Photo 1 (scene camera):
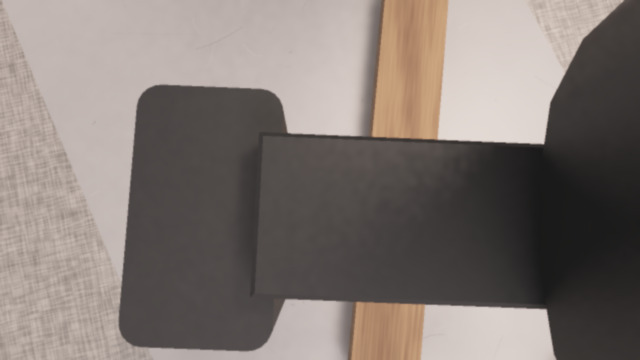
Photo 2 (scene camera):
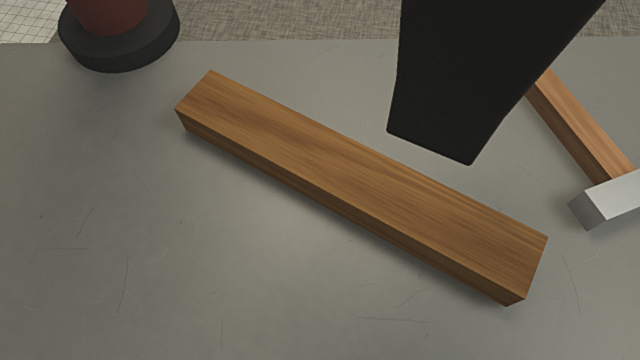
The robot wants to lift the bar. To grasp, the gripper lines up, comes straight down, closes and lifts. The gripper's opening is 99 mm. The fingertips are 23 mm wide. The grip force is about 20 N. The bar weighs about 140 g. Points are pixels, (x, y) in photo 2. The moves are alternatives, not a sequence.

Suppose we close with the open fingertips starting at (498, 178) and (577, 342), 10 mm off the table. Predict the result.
It slips out as the fingers close.

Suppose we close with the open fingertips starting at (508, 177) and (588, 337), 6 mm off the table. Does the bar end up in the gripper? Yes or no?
No

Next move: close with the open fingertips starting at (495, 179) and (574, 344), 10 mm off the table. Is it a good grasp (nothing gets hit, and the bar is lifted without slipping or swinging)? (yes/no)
no

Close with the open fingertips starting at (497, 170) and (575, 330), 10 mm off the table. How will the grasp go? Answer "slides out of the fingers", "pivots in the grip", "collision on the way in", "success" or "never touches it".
slides out of the fingers

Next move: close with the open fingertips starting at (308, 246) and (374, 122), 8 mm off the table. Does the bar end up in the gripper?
Yes
